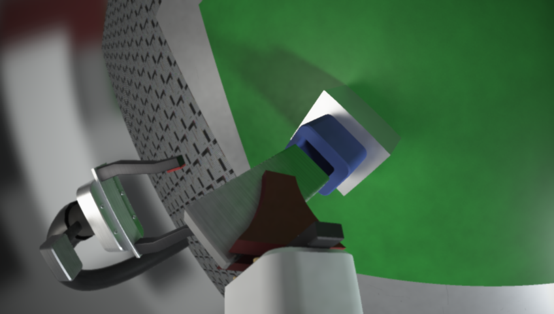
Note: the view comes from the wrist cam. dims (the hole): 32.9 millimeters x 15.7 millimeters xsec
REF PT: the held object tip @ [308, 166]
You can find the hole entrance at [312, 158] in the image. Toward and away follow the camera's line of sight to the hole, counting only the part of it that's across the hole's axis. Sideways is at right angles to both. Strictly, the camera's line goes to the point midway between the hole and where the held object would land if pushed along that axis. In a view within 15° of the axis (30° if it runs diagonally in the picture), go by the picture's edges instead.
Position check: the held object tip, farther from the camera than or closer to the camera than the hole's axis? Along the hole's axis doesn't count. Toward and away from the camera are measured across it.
closer
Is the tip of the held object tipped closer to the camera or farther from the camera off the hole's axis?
closer
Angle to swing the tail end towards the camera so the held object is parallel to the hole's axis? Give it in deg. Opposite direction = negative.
+2
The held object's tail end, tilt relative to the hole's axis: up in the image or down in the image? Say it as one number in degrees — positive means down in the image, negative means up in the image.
0
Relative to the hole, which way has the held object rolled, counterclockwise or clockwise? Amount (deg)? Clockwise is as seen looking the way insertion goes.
counterclockwise, 2°
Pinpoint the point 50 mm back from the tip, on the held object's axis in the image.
[252, 206]
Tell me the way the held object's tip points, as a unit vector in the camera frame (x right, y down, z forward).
[0.63, -0.38, 0.67]
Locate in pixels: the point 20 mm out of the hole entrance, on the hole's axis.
[296, 170]
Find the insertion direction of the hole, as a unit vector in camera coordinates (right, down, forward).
[0.62, -0.37, 0.70]
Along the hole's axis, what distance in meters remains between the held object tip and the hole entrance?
0.014 m
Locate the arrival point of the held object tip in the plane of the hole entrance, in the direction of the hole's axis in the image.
[318, 158]
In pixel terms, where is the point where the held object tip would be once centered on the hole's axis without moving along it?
[302, 166]
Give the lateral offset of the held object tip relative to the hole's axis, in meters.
0.005 m
